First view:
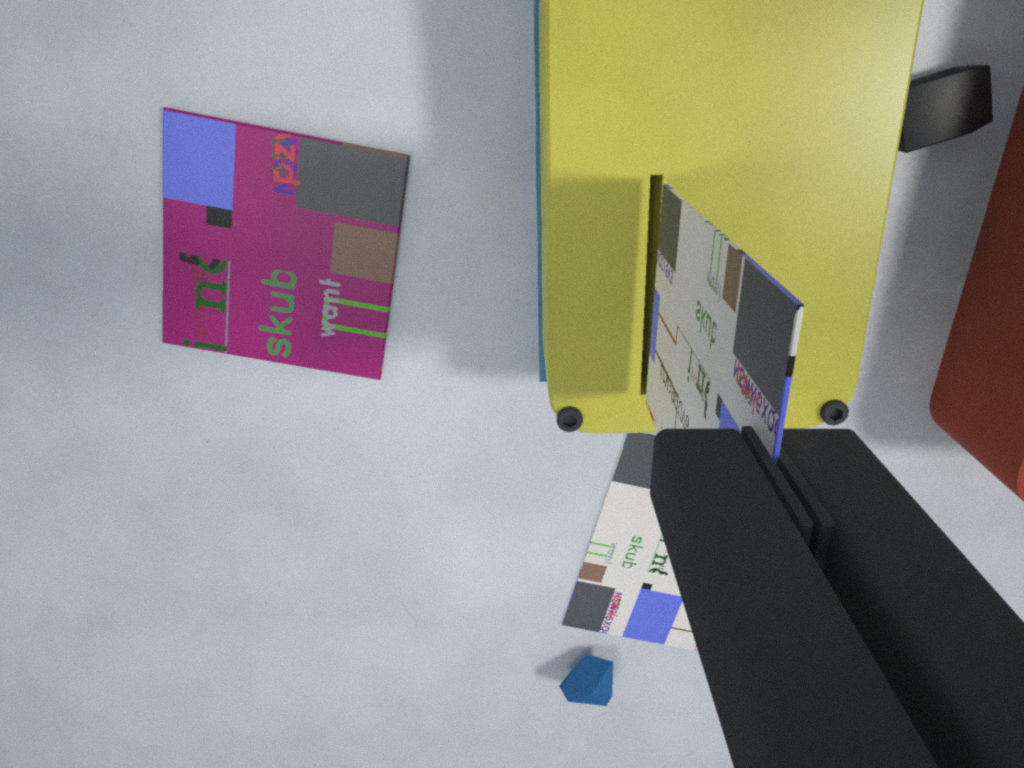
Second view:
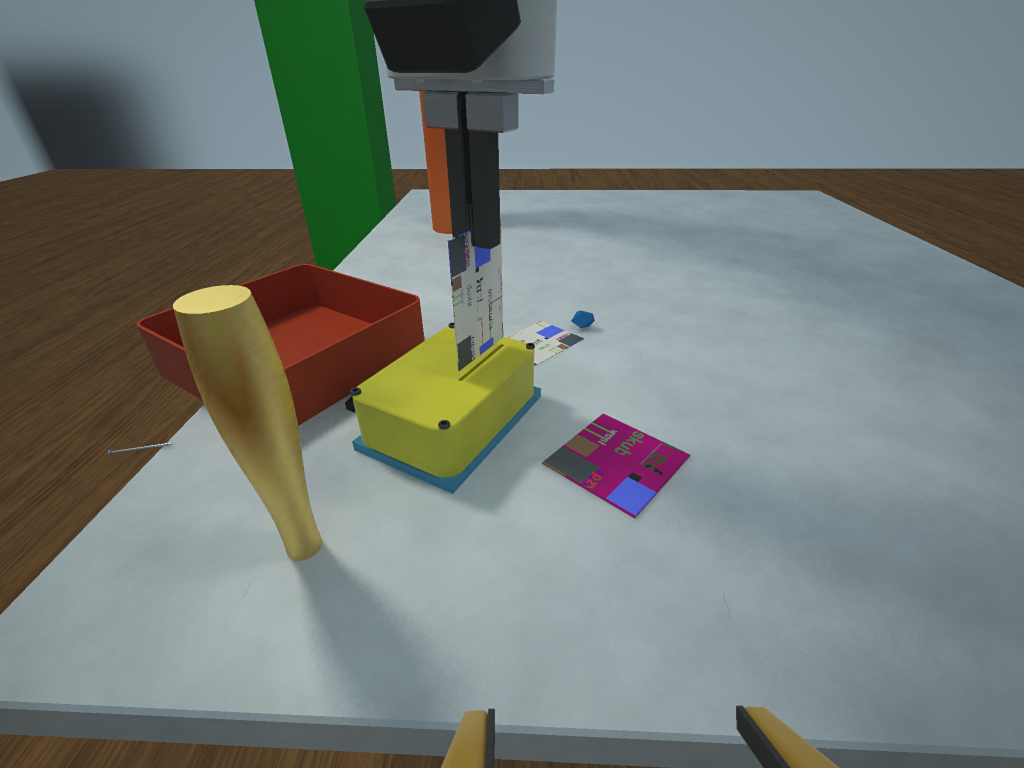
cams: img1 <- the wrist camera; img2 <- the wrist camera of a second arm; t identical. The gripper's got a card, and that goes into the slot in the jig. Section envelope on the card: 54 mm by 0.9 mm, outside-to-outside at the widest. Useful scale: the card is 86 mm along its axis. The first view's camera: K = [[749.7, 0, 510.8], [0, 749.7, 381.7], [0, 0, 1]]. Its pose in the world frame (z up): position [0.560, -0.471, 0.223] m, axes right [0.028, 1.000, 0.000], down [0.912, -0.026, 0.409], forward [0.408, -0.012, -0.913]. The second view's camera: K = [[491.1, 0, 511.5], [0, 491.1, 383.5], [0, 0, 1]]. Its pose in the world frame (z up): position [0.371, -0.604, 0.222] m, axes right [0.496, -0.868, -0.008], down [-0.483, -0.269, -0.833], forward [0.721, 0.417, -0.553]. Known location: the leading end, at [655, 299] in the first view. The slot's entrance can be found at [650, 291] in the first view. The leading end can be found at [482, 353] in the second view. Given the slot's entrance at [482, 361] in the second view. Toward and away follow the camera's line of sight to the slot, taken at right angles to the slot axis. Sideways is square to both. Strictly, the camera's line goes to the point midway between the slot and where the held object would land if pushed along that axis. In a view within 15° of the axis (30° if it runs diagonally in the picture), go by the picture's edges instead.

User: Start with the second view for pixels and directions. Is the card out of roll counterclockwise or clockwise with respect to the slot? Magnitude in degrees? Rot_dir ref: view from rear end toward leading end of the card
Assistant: 2 deg clockwise

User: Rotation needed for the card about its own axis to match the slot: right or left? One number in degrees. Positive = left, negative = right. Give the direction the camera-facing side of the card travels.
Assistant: -2

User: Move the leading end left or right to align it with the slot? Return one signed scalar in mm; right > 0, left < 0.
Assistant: +0.1
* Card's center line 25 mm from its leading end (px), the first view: [676, 336]
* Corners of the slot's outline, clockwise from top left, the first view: [650, 175], [662, 174], [651, 394], [640, 395]
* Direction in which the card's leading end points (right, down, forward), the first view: [0.00, -0.41, 0.91]
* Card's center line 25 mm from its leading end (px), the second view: [480, 320]
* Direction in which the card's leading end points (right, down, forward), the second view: [0.01, 0.83, 0.55]
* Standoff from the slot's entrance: 6.2 mm
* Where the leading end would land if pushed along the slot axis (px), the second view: [482, 361]
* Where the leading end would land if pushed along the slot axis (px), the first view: [651, 291]
